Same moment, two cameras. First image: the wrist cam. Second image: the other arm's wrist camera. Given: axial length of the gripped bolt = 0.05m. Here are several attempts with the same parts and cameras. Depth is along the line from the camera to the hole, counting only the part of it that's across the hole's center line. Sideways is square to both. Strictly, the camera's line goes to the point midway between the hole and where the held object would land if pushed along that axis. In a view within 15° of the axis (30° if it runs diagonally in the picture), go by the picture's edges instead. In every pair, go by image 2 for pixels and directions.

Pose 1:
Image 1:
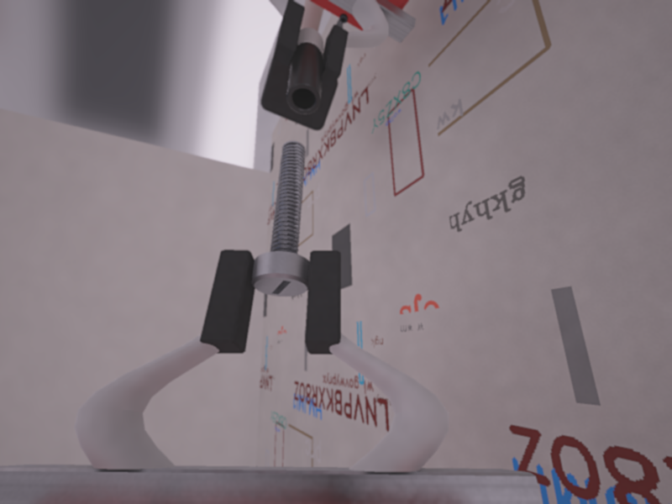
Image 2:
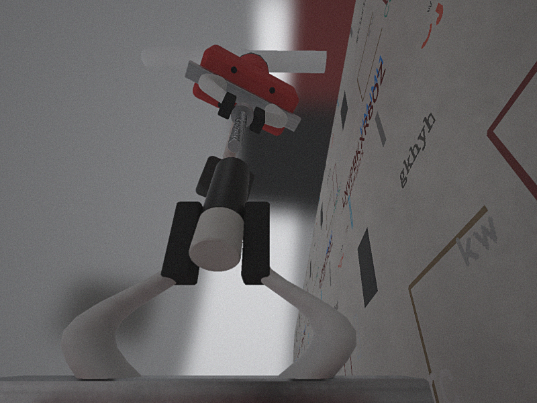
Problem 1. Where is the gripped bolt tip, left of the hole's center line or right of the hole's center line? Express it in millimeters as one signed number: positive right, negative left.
-1.8
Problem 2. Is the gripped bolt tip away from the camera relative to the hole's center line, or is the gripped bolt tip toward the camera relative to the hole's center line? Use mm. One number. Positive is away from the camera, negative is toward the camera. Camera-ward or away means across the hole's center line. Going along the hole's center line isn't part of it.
8.0
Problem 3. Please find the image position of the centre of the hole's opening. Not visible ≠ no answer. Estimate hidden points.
(232, 172)
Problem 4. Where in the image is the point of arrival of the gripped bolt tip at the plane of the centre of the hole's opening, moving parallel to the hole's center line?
(225, 186)
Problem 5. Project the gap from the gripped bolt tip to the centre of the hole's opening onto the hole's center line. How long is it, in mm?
38.1 mm

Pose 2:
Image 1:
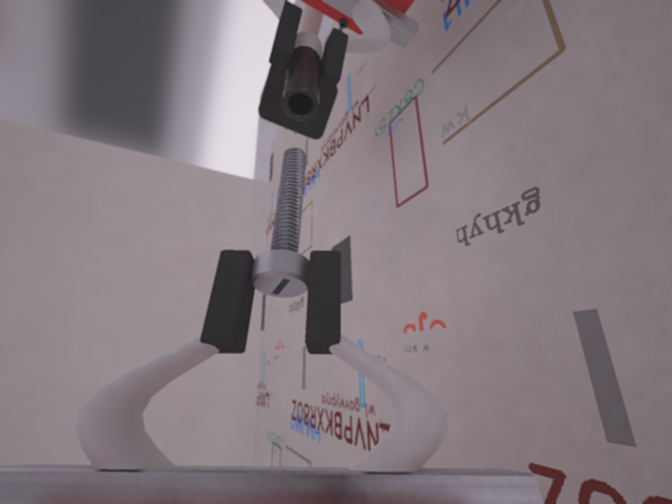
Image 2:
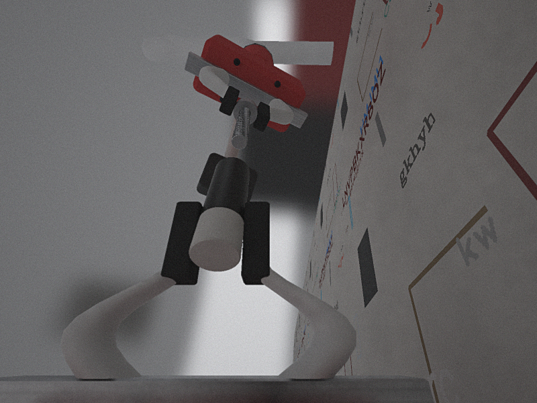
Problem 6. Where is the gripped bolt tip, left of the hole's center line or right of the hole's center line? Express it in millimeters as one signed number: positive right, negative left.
0.0
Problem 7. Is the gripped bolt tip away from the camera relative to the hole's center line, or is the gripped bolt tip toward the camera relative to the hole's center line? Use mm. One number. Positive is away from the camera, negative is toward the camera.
0.0
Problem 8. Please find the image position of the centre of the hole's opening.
(232, 172)
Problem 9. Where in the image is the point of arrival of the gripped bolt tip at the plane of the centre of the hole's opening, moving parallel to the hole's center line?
(232, 172)
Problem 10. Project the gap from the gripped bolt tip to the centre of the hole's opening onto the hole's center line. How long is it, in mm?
28.0 mm

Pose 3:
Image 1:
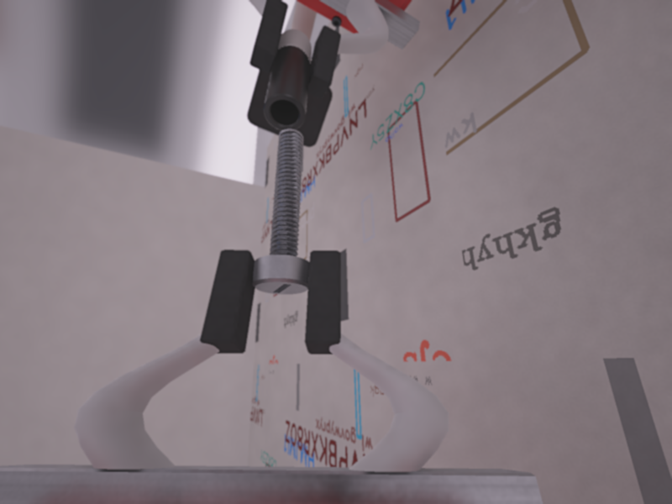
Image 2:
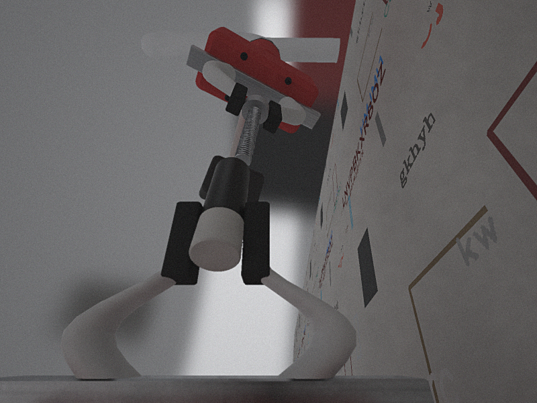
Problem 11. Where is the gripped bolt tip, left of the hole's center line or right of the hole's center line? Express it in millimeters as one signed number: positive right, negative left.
3.1
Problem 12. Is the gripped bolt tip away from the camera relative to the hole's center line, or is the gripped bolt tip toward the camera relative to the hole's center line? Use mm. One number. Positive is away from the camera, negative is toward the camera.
0.6
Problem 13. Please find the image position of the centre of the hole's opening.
(232, 172)
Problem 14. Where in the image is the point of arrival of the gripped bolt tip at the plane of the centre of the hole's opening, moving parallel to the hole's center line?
(240, 174)
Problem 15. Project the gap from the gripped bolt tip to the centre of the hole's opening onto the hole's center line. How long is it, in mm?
11.6 mm

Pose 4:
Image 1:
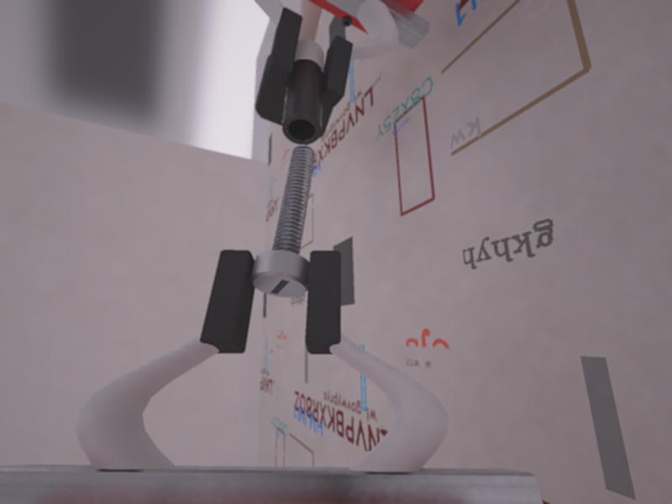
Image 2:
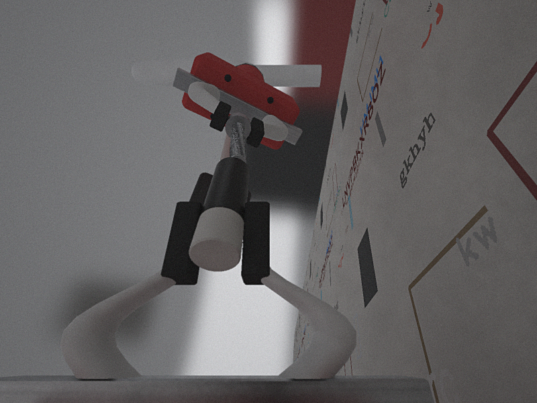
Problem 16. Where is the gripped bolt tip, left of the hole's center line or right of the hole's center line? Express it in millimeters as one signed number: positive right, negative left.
1.2
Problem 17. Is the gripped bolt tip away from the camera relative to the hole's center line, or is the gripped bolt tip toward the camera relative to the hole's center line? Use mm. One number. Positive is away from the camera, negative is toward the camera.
2.3
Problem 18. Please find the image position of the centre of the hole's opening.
(232, 172)
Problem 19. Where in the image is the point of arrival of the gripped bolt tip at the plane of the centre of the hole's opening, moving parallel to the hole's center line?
(234, 177)
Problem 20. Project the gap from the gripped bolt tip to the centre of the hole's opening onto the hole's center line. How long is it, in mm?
12.3 mm

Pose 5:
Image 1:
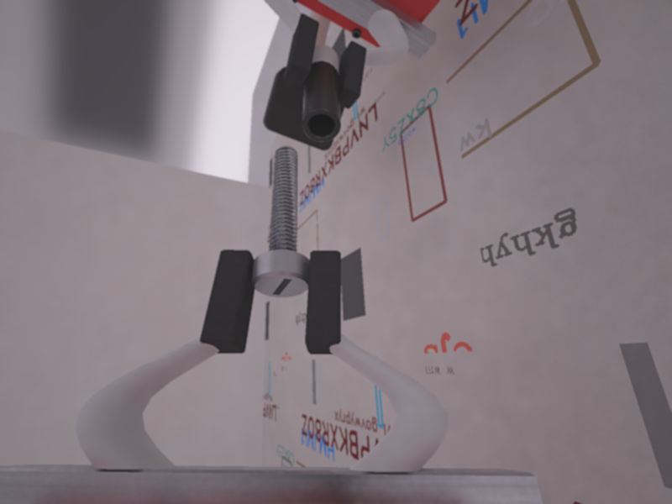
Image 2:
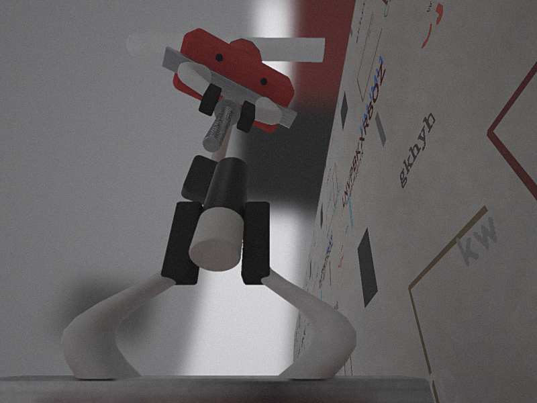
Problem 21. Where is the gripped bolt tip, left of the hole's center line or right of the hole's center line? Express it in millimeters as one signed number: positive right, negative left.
-11.9
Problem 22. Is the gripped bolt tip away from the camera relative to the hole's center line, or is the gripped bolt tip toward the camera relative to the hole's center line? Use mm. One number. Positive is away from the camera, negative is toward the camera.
-0.9
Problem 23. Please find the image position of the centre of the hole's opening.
(232, 172)
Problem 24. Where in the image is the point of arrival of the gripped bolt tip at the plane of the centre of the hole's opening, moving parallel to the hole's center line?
(204, 161)
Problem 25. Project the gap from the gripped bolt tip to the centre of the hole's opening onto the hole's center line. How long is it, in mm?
14.5 mm

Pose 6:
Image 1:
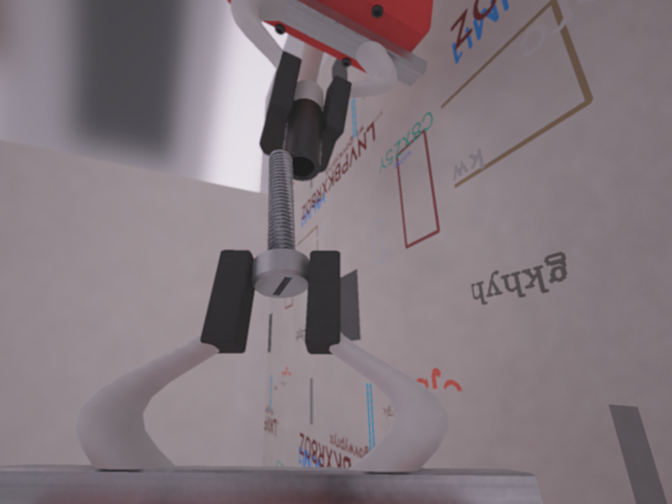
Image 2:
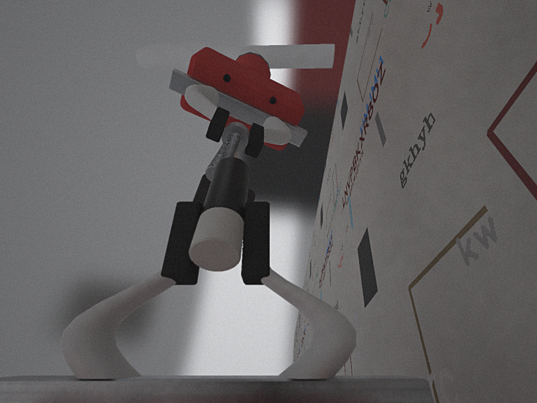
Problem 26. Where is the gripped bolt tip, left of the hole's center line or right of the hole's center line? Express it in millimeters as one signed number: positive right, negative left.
-6.9
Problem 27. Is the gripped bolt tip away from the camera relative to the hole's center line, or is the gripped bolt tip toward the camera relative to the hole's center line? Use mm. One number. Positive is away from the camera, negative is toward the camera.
4.0
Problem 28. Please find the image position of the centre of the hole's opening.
(232, 172)
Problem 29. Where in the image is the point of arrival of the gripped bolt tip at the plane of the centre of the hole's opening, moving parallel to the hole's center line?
(214, 175)
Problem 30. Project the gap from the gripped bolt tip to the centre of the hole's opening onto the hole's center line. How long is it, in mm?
0.6 mm
